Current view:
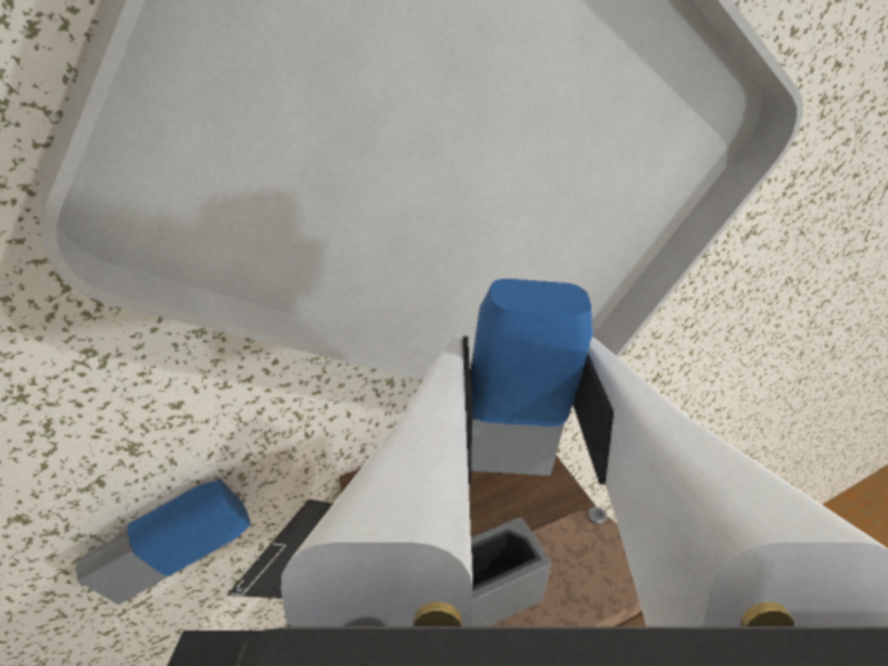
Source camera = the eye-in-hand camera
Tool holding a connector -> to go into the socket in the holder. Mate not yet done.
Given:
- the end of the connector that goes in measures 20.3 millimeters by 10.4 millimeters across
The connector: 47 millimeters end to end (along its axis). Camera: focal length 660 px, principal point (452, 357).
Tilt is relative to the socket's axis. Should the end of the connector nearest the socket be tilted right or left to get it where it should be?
right

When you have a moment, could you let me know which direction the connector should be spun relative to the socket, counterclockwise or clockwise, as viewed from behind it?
Counterclockwise

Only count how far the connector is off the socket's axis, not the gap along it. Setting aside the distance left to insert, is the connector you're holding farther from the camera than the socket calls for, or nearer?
Farther

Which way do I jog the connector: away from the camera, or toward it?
toward

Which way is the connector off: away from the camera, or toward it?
away

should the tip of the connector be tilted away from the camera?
yes

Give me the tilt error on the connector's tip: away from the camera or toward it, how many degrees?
Toward the camera, 4°
